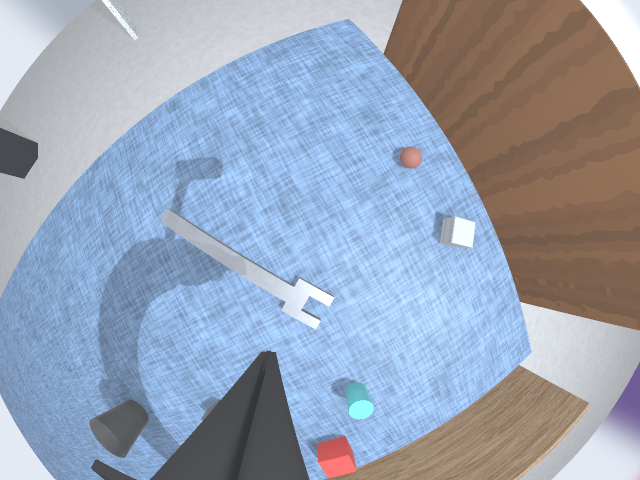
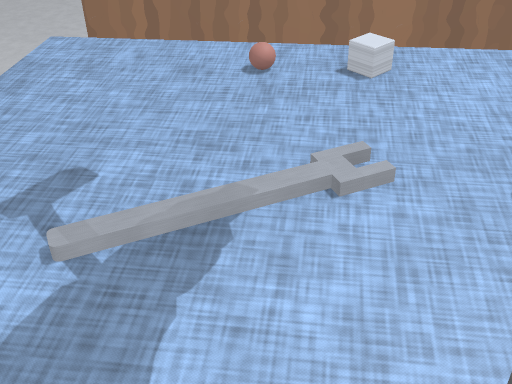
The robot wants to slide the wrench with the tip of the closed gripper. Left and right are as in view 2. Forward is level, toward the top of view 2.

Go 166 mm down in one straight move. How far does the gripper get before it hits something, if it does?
All the way
